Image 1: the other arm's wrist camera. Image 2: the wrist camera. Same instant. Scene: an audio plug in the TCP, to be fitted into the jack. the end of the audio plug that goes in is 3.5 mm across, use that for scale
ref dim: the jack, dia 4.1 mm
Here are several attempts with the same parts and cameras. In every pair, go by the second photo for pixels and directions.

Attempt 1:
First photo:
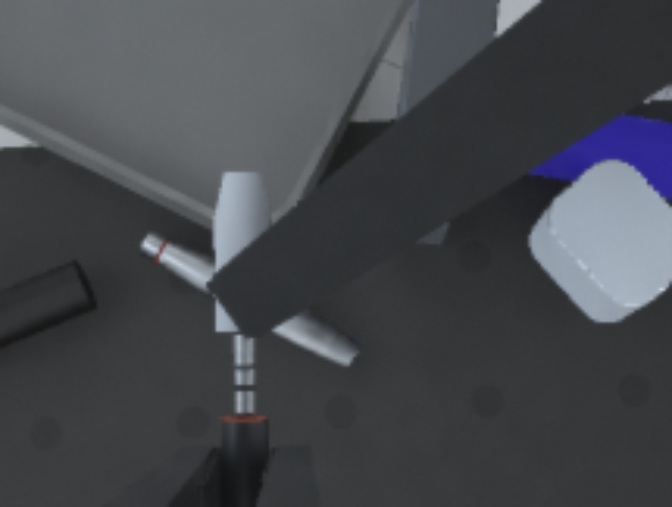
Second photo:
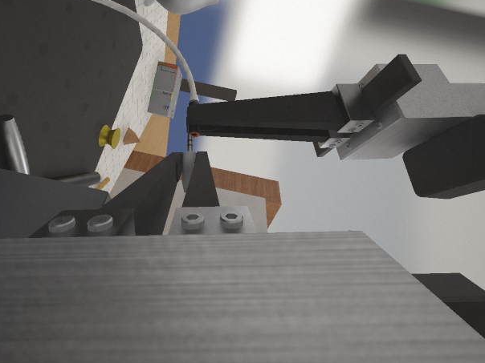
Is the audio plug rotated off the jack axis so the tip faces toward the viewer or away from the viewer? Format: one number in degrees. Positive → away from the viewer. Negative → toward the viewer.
0

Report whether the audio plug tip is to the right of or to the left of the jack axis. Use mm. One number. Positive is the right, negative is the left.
-3

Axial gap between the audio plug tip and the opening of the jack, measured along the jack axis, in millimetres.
0 mm

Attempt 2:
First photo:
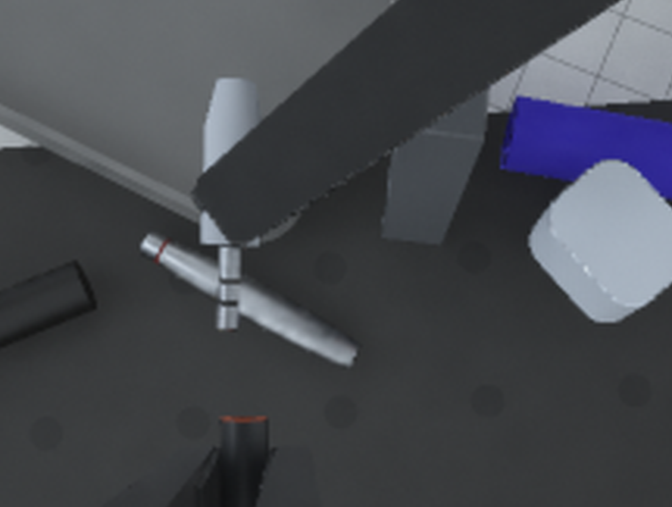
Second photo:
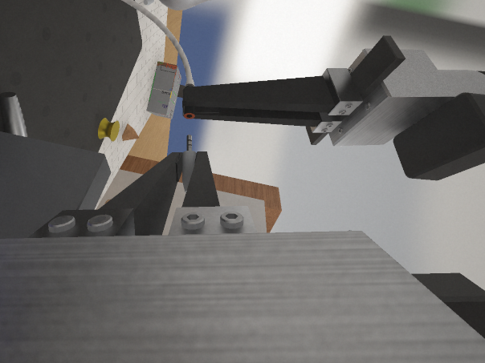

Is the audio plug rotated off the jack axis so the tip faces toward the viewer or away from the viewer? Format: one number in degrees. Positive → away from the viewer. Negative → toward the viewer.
3

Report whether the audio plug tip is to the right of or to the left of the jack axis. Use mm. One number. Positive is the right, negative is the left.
0

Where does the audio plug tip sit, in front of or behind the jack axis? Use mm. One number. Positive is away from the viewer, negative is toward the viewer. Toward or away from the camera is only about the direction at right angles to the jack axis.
3

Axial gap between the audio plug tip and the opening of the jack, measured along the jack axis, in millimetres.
14 mm

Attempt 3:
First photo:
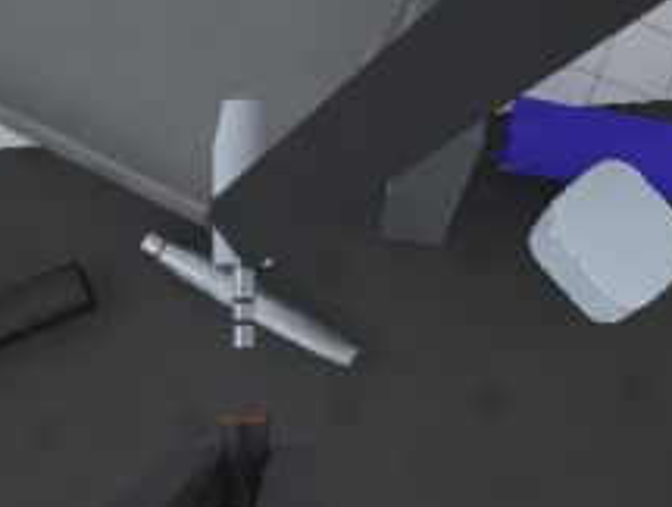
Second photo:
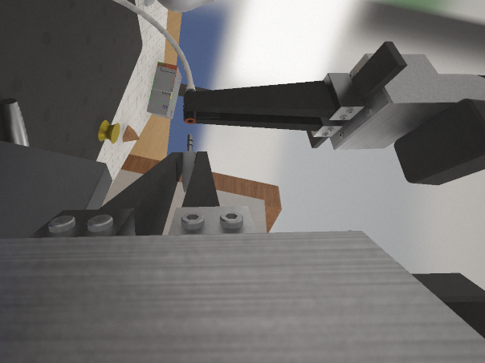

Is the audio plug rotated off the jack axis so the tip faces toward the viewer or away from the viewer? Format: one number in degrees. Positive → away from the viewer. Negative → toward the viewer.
0

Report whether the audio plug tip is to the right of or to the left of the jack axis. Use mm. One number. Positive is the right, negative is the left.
0

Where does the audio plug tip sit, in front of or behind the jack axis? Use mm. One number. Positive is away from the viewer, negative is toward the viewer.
0

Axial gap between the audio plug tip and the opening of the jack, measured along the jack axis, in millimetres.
11 mm

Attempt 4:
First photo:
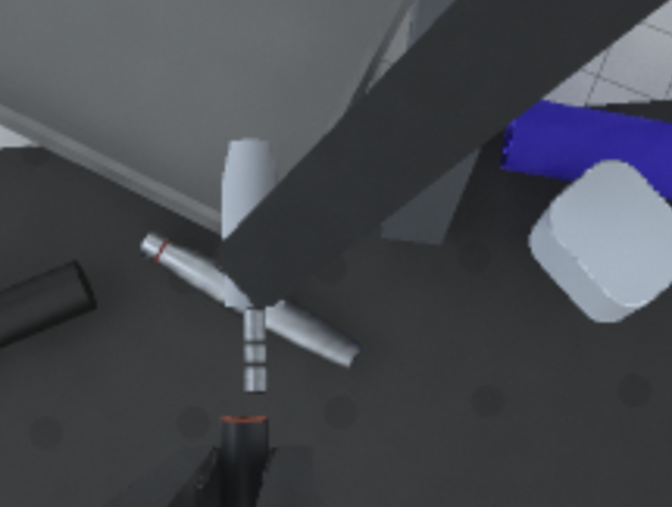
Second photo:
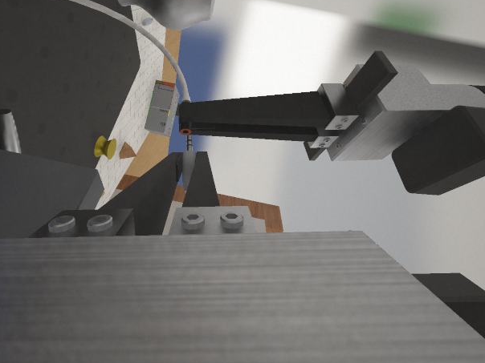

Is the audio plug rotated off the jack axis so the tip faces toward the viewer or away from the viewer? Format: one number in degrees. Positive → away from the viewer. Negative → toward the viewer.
-1

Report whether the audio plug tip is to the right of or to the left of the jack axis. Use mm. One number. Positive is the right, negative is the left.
3

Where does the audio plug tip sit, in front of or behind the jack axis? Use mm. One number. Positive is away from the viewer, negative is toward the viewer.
-2

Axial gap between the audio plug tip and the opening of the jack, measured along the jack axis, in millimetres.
4 mm
